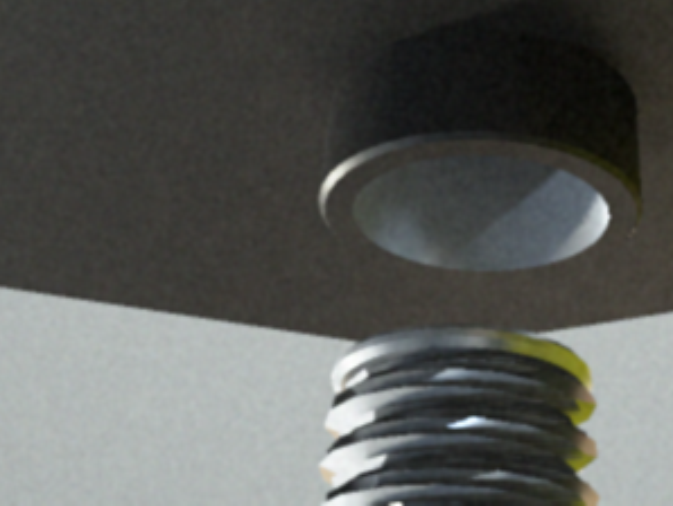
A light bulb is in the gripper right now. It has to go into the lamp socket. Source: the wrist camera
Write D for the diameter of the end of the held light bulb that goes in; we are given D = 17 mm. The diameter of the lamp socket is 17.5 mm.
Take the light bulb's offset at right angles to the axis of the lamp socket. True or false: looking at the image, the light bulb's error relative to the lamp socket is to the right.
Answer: False
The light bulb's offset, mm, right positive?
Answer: -0.7 mm
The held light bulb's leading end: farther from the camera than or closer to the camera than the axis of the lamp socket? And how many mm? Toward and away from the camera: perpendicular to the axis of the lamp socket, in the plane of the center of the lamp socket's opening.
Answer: 0.7 mm farther
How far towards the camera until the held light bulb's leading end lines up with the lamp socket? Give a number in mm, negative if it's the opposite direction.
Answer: 0.7
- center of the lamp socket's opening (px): (480, 217)
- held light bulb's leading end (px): (463, 369)
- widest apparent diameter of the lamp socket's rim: 254 px
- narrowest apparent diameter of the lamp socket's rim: 115 px
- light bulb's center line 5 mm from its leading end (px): (460, 453)
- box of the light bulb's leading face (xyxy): [342, 323, 583, 409]
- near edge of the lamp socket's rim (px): (483, 155)
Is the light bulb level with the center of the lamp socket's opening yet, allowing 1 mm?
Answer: no
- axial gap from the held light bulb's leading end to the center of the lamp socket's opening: 10.0 mm
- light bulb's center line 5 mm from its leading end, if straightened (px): (460, 453)
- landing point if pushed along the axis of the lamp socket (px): (469, 221)
